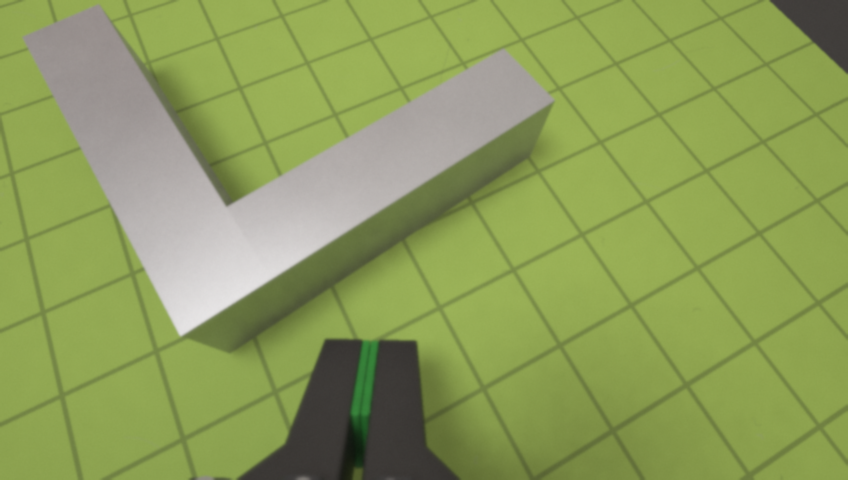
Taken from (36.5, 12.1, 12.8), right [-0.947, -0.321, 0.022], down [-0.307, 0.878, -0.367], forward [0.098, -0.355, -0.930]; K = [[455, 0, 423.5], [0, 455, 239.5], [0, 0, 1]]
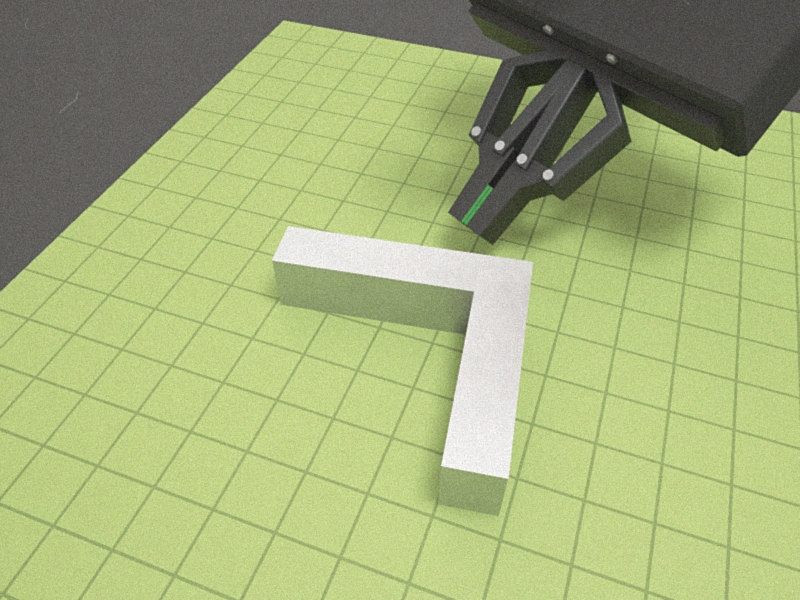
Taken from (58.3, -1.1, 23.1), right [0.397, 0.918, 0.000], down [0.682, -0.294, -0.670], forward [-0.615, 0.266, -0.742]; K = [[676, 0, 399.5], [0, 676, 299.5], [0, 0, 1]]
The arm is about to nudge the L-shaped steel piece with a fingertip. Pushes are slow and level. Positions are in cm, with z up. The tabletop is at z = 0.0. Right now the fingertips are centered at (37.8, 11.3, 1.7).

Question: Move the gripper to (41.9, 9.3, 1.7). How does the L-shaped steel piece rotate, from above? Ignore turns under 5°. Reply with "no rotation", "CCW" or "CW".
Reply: CW
